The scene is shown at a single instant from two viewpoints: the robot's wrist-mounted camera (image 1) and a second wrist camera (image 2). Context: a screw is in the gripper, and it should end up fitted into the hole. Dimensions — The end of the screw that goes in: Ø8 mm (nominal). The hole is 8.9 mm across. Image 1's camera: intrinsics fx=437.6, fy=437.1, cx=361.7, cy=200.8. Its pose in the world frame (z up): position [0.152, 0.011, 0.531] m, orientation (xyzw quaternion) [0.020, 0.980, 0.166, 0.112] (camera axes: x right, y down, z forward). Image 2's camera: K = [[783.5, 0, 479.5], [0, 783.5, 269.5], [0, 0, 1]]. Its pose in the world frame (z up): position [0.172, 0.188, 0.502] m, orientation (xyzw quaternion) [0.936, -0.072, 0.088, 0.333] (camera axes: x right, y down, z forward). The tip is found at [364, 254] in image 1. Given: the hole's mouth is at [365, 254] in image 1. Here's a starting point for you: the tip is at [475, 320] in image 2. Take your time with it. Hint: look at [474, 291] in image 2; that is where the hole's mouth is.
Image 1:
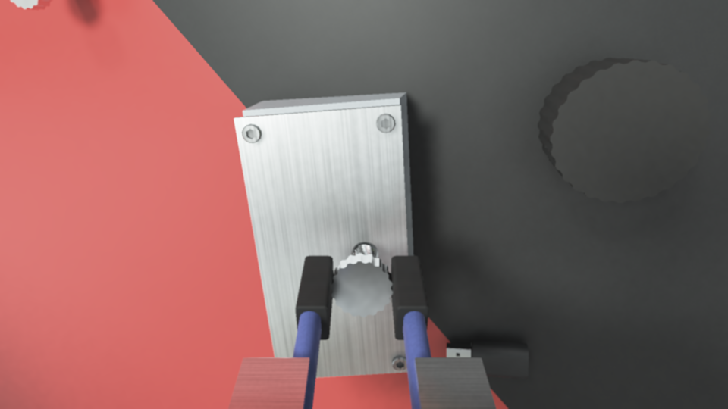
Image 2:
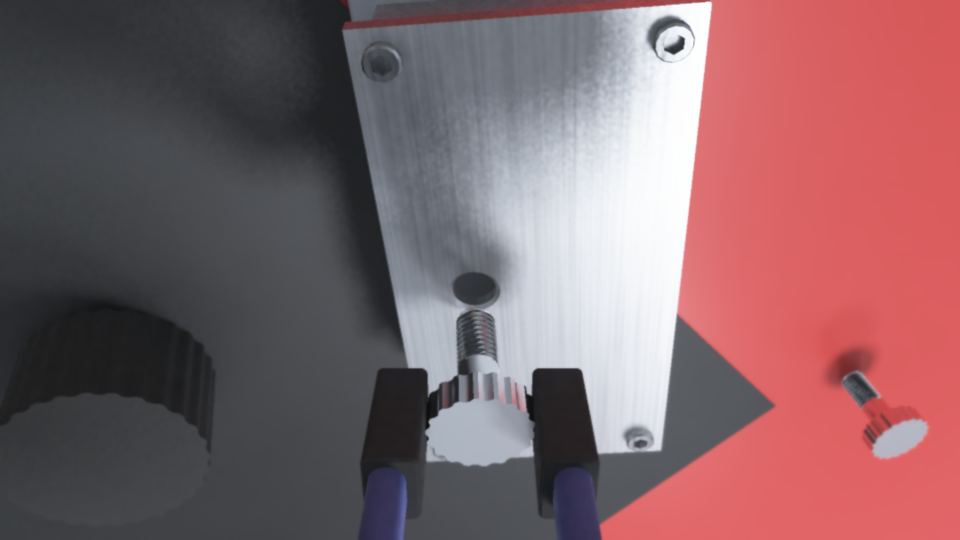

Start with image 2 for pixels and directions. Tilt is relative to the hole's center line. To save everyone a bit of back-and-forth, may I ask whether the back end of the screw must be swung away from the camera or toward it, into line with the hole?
Toward
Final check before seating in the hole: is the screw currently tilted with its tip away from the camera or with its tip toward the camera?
It is tilted with its tip 2° toward the camera.
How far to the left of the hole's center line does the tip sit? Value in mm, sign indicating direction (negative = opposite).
0
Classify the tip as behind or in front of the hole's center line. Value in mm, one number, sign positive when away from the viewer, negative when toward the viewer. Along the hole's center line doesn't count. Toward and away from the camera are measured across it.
3
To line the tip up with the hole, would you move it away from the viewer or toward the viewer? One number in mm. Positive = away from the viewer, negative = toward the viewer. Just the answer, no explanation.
-3
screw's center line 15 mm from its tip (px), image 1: [363, 272]
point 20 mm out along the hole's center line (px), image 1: [365, 279]
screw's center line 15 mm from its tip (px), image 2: [478, 378]
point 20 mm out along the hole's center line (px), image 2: [474, 363]
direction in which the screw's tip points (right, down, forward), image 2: [-0.04, -0.67, 0.75]
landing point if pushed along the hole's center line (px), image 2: [475, 301]
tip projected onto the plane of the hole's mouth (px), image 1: [364, 247]
